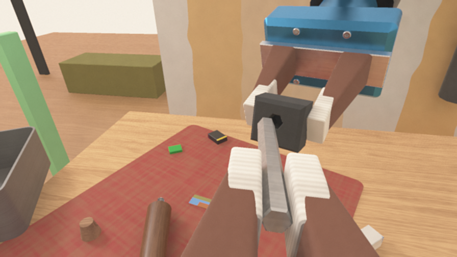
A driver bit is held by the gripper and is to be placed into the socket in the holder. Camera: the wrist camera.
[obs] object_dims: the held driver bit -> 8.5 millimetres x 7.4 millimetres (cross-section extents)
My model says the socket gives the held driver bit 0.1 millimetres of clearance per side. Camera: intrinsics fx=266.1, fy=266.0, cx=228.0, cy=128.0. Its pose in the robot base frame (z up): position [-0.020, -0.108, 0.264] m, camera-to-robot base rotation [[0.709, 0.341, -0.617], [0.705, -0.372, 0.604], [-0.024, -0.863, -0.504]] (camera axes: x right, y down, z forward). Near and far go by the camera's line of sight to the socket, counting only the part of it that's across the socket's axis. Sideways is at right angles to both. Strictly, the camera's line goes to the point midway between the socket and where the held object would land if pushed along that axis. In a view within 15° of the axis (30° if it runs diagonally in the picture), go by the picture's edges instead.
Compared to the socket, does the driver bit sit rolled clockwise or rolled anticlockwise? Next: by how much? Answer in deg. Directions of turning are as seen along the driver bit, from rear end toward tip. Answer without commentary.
3° clockwise

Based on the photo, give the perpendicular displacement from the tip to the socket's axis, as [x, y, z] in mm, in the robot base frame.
[0.0, -0.3, -1.6]

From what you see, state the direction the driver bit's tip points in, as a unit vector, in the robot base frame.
[-0.63, 0.76, -0.17]

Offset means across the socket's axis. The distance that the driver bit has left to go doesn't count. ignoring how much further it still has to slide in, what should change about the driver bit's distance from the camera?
make it farther

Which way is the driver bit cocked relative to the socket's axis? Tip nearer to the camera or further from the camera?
Further

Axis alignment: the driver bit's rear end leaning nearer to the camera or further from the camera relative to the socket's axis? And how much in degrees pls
19° nearer

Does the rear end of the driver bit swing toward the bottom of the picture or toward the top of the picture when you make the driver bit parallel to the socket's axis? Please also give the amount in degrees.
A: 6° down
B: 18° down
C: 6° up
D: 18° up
D

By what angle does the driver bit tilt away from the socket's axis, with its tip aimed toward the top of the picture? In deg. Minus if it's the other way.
18

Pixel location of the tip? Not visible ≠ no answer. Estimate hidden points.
(265, 124)

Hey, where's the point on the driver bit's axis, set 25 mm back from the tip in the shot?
(268, 144)

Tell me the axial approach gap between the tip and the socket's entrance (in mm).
12.6

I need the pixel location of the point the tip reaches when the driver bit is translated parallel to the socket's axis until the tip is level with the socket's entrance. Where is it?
(275, 118)

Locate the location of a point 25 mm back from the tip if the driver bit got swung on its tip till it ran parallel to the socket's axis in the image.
(242, 138)
